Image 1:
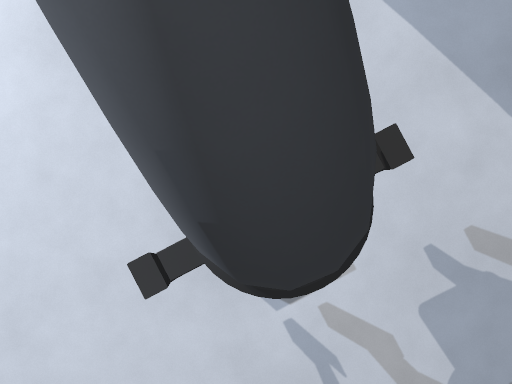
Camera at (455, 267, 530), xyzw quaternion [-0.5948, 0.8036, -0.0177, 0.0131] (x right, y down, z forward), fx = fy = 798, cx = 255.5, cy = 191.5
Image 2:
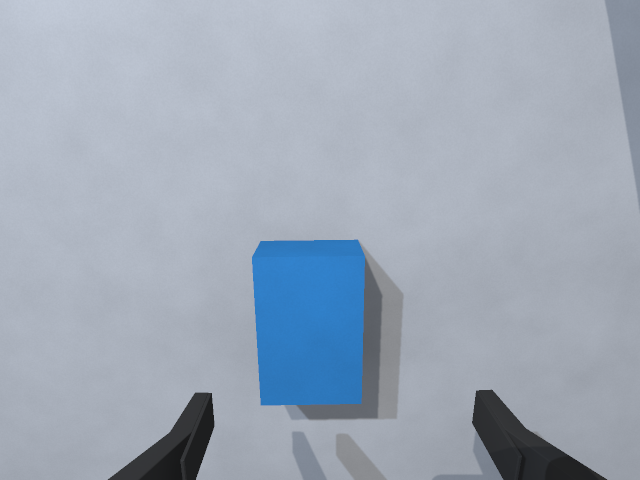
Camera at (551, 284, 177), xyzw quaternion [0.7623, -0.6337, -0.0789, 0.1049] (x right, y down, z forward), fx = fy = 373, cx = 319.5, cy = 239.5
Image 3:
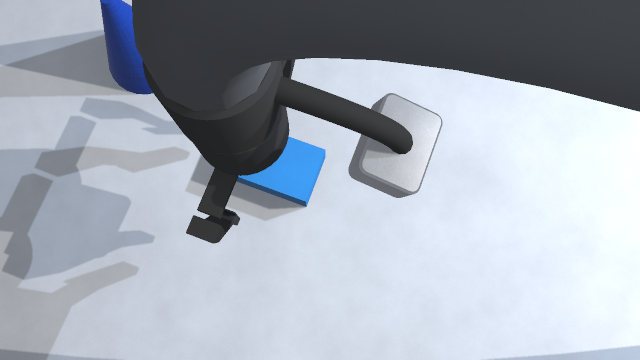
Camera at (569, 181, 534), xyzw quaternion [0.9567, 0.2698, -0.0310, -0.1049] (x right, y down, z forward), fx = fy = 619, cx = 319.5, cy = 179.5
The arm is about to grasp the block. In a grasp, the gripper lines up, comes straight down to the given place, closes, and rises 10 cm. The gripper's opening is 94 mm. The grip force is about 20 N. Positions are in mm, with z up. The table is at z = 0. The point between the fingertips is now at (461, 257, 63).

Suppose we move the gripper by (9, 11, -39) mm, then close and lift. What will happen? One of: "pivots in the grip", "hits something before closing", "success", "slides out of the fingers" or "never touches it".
success

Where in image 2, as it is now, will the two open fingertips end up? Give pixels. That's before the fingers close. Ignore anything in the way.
(213, 328) and (419, 327)

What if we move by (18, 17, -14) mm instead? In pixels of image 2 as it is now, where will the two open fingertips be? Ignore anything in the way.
(184, 338) and (431, 336)

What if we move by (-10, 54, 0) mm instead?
(58, 409) and (321, 406)

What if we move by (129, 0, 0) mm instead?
(266, 12) and (609, 13)

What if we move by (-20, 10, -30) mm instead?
(204, 397) and (412, 395)

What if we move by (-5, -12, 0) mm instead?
(244, 425) and (500, 422)

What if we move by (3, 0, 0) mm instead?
(214, 402) and (475, 400)
